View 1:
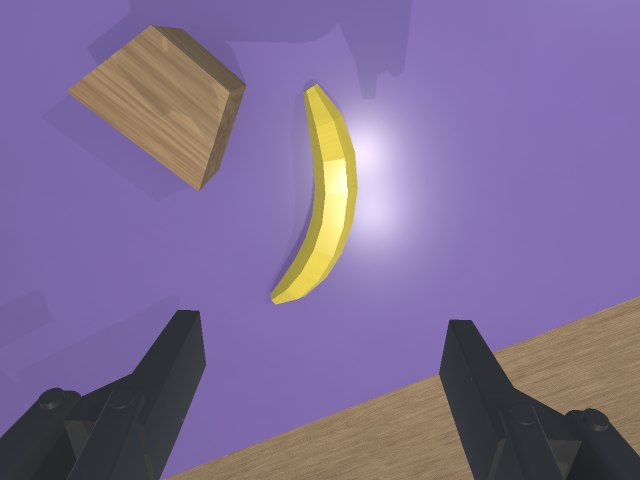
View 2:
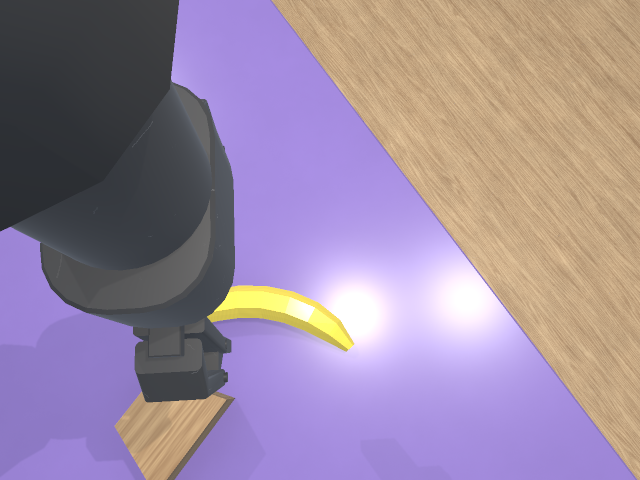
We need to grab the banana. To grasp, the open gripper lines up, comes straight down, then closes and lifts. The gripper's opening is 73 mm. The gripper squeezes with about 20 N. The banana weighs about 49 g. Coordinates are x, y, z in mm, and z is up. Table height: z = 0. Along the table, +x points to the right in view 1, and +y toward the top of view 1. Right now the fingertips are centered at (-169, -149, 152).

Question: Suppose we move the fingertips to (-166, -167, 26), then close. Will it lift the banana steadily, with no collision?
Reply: No

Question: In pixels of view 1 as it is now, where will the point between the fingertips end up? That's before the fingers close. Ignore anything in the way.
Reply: (332, 229)

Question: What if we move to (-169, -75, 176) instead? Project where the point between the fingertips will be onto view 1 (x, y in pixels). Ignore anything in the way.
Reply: (320, 94)

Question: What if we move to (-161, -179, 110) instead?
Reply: (342, 334)
